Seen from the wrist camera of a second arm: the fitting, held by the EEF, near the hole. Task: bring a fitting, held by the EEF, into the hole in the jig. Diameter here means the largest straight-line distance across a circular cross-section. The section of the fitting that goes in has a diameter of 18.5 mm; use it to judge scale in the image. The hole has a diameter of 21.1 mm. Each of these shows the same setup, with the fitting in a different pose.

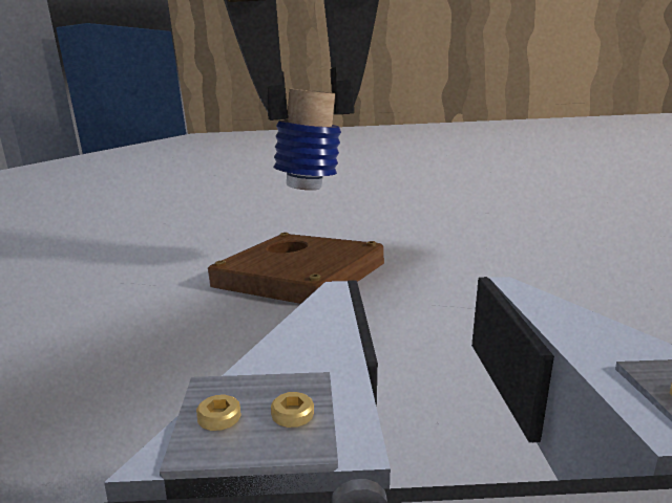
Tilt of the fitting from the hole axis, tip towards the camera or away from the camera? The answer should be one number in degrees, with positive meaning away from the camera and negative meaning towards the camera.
1

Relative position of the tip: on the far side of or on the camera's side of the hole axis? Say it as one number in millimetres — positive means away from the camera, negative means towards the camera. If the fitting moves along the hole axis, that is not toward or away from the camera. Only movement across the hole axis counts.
2
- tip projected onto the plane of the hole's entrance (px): [308, 243]

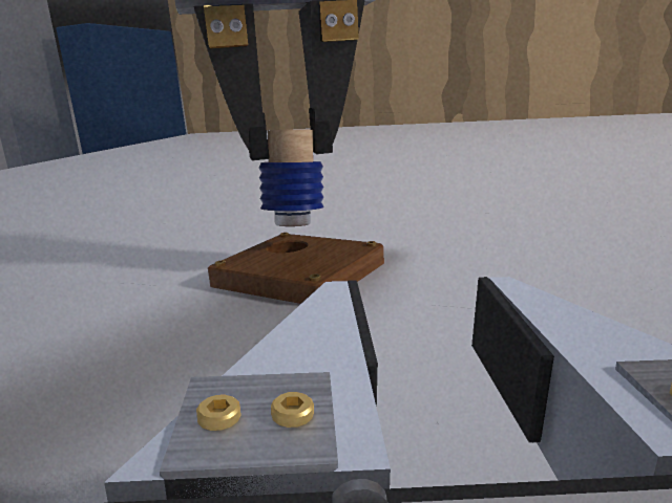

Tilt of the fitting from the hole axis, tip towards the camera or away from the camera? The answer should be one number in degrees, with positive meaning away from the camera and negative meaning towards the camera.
-6

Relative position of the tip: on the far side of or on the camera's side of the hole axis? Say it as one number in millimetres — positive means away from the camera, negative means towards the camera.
-3
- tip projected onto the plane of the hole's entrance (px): [295, 247]
